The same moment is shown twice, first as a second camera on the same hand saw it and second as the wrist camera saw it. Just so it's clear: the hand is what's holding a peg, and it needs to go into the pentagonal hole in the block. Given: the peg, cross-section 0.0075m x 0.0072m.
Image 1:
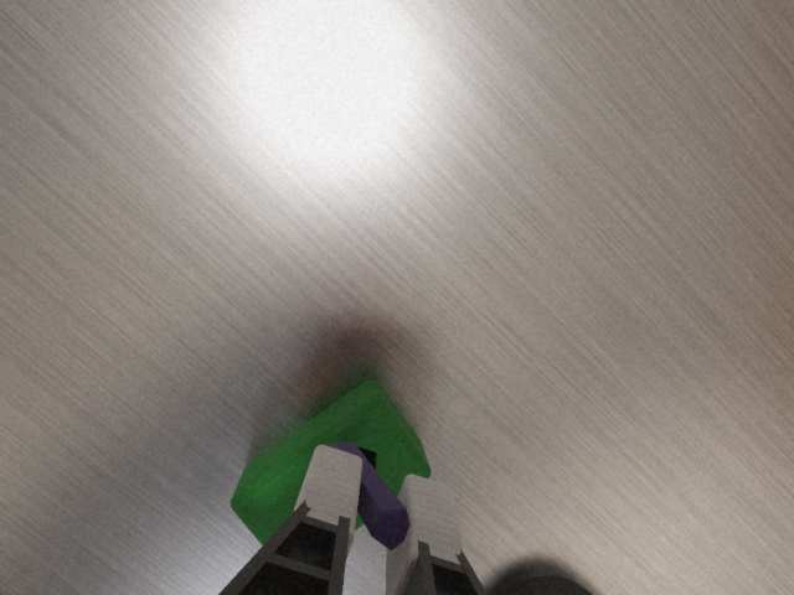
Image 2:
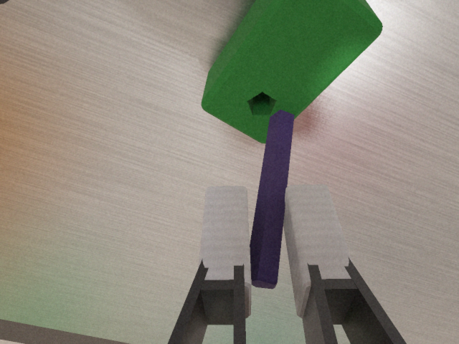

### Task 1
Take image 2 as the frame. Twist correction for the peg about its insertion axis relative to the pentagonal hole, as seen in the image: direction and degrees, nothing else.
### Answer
clockwise 14°
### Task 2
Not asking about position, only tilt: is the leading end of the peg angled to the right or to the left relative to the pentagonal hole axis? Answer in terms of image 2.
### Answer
right
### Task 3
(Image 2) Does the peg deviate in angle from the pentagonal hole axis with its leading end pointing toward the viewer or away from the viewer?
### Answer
toward
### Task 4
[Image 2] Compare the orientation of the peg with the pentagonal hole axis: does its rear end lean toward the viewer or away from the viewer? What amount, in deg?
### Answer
away, 11°
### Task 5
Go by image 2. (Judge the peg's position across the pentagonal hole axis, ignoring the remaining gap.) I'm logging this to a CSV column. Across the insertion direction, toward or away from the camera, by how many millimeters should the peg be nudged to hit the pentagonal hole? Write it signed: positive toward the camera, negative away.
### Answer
2.9
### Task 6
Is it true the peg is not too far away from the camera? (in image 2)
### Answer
No
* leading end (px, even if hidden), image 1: (342,452)
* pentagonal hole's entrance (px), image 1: (362,462)
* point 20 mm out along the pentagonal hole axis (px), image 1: (365,499)
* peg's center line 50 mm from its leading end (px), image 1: (392,527)
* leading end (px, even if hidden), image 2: (282,117)
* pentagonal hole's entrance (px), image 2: (261,105)
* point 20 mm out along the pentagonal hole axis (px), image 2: (262,147)
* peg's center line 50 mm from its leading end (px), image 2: (261,282)
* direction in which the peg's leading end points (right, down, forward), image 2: [0.19, -0.83, 0.53]
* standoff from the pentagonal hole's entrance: 0.0031 m
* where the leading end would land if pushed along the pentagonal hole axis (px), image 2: (282,111)
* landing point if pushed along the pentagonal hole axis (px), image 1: (342,448)
